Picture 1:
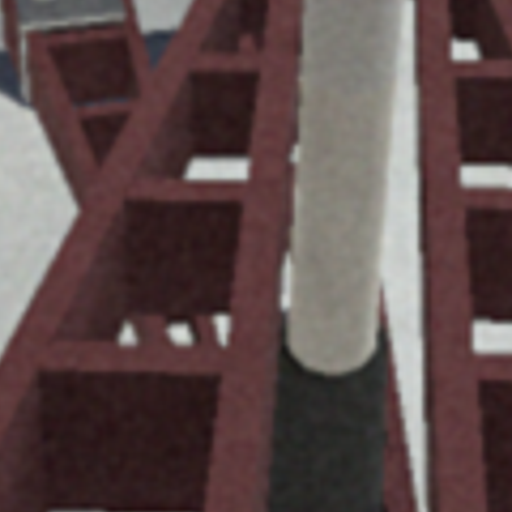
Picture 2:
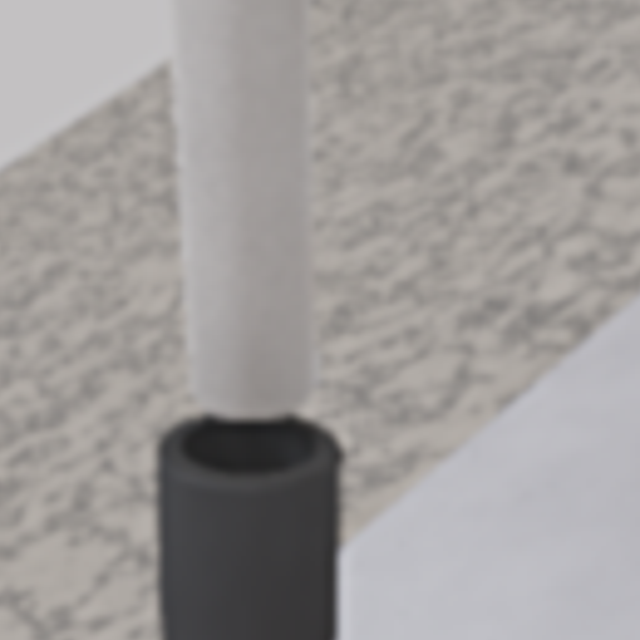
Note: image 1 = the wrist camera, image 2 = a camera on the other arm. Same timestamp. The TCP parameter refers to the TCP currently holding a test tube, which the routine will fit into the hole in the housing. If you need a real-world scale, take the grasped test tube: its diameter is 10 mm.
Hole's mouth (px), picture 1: (325, 337)
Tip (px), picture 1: (331, 345)
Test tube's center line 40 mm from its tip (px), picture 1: (351, 45)
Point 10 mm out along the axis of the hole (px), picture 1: (326, 268)
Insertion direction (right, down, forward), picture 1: [-0.02, 0.89, 0.45]
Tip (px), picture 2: (253, 396)
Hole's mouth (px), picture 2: (248, 445)
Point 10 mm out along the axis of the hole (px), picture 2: (248, 323)
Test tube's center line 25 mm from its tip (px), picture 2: (242, 75)
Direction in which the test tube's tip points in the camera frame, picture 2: [0.04, 0.85, 0.53]
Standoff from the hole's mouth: 2.3 mm
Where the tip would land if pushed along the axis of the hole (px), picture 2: (253, 423)
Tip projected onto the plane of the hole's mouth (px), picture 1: (330, 361)

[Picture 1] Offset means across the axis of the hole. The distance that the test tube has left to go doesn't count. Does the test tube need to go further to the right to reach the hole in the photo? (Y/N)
N

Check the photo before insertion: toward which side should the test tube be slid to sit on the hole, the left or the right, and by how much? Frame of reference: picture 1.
The left, 0.7 mm

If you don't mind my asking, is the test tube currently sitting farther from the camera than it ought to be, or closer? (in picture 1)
closer

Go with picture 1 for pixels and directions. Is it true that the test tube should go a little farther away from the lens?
Yes

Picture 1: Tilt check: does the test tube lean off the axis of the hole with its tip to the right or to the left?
Left

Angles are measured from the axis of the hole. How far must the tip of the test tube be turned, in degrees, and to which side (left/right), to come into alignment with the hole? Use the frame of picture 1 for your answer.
2 degrees, right

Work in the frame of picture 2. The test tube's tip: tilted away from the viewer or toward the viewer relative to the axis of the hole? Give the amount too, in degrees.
Toward, 1 degree
